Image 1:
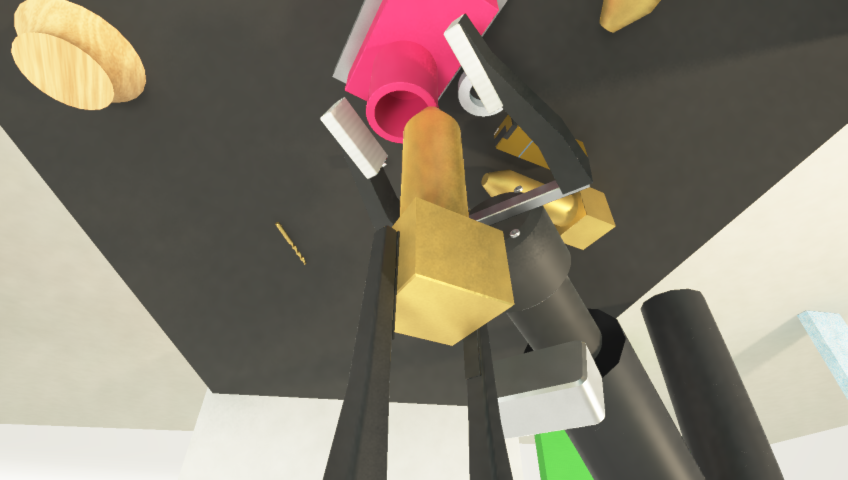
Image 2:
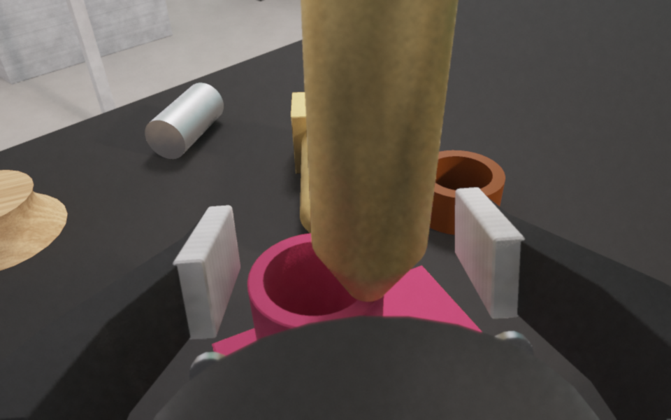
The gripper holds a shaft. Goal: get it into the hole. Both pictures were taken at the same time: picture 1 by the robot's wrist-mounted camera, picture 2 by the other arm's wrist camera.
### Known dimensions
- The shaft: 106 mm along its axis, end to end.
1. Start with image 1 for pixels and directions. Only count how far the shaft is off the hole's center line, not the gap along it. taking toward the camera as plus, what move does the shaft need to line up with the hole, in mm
-2.4 mm
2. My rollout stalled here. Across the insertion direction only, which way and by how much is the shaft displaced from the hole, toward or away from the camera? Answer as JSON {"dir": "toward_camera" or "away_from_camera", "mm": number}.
{"dir": "toward_camera", "mm": 2.4}
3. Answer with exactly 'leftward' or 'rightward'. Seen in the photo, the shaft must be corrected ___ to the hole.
leftward
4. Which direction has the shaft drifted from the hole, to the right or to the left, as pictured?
It has drifted to the right.
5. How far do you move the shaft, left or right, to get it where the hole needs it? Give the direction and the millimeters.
14.0 mm left
